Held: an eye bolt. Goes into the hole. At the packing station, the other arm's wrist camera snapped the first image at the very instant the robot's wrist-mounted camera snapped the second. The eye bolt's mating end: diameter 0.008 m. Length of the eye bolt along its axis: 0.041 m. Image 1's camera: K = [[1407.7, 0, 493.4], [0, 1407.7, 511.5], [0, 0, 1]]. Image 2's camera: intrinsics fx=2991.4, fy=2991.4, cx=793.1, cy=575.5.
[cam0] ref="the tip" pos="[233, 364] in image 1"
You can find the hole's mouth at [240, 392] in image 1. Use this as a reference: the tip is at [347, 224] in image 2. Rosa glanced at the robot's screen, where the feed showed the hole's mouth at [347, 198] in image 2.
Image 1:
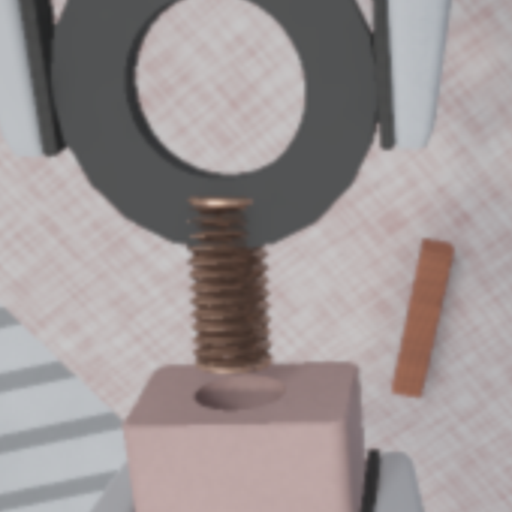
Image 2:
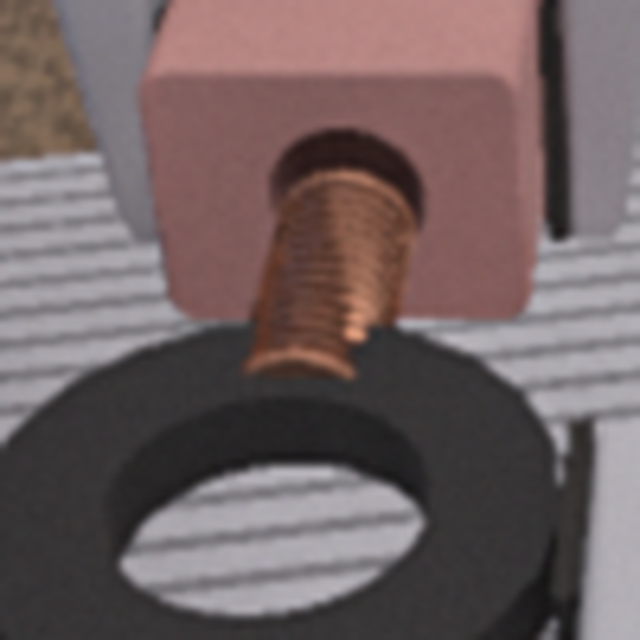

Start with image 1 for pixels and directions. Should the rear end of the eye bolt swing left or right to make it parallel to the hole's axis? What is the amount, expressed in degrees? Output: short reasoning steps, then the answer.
Tip at [233, 364]
30 mm back along its center line: [217, 45]
If it were straight, that would be at [197, 49]
The difference has a component of 20.5 px right
At about 11.25 px/mm, that's 20.5 / 11.25 = 1.8 mm
Its rear end leans asin(1.8 / 30) = 3° that way, so its tip points left
Answer: Left, 3°
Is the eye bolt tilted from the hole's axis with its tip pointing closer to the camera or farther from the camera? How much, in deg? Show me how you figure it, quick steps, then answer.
If it were straight, the eye bolt would be seen about 69° from end-on
It's seen about 76° from end-on
Its rear end leans 76 - 69 = 7° farther from the camera, so its tip points closer to the camera
Answer: Closer, 7°
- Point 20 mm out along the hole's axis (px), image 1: [218, 193]
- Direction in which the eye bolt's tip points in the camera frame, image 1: [-0.02, 0.94, 0.35]
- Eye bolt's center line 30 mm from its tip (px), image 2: [261, 585]
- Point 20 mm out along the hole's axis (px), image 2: [302, 386]
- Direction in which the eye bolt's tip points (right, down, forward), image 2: [0.03, -0.68, 0.73]
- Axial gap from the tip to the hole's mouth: 3.0 mm
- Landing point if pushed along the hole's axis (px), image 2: [353, 198]
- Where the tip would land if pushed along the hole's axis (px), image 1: [236, 392]
